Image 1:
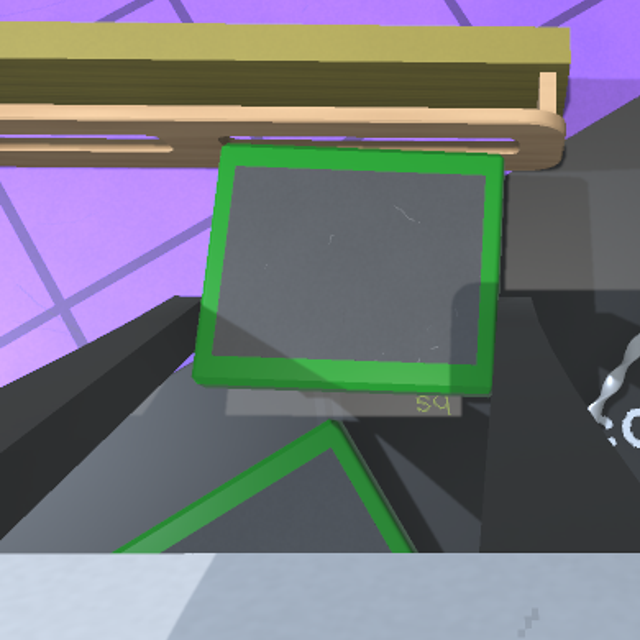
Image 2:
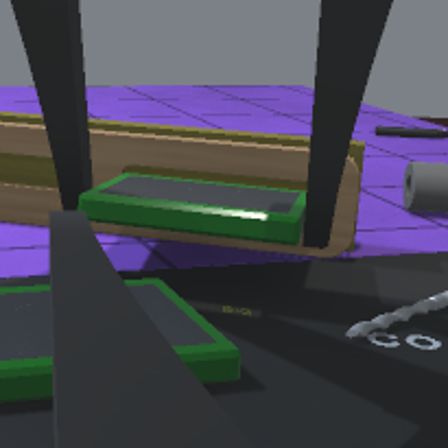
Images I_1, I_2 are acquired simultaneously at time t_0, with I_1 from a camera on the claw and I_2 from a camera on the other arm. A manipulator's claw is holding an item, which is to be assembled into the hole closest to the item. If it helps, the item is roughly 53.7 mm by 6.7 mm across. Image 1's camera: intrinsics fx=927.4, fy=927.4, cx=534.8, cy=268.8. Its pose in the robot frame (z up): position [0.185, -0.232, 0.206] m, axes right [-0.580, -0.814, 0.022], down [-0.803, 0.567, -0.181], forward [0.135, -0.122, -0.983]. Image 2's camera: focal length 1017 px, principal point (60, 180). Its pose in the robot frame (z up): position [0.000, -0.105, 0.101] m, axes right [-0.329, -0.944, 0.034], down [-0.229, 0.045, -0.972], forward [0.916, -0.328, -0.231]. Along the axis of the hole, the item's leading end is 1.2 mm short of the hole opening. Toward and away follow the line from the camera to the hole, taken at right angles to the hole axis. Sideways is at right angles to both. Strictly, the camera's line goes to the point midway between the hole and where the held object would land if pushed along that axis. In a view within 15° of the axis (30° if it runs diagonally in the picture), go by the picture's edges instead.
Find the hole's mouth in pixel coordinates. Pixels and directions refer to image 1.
(371, 145)
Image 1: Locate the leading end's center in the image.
(365, 152)
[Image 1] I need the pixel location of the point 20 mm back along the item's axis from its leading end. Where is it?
(357, 252)
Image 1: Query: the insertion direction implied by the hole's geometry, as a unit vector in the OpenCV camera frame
[0.00, -0.98, 0.18]
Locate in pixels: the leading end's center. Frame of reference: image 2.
(215, 193)
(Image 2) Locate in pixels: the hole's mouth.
(220, 190)
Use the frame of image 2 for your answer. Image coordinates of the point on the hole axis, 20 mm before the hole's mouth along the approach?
(210, 207)
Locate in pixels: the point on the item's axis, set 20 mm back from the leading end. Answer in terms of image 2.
(203, 203)
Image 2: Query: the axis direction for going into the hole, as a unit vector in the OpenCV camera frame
[0.28, -0.21, 0.94]
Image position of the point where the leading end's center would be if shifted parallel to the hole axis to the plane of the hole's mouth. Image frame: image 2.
(216, 192)
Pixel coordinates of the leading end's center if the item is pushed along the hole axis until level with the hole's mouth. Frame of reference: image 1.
(365, 146)
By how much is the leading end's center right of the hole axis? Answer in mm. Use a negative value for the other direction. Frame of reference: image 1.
-1.0
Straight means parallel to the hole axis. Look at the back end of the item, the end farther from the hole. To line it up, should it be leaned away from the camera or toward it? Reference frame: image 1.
Away
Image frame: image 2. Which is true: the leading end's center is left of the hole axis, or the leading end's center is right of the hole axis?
left
